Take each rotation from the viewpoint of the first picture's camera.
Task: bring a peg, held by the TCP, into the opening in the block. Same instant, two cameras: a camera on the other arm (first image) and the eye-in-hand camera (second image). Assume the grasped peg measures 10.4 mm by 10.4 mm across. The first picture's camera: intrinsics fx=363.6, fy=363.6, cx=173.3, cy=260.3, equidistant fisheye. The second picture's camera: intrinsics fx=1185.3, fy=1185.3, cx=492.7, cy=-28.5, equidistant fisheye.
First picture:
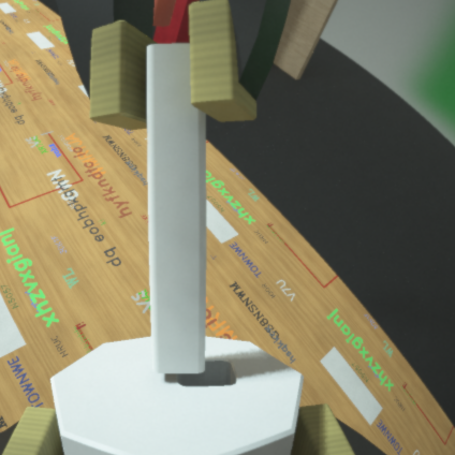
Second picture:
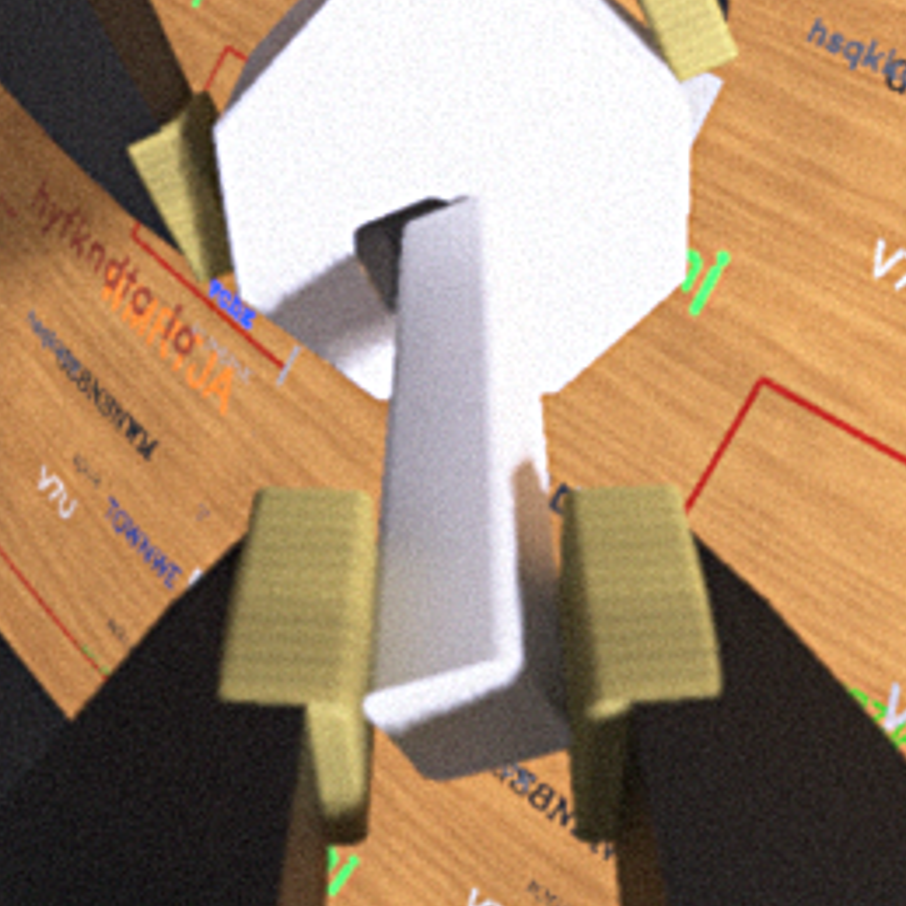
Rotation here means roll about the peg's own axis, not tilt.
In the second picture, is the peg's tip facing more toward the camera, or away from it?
Away
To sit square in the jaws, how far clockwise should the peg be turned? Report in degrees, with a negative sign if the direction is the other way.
+24
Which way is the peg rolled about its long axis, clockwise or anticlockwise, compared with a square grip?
Anticlockwise
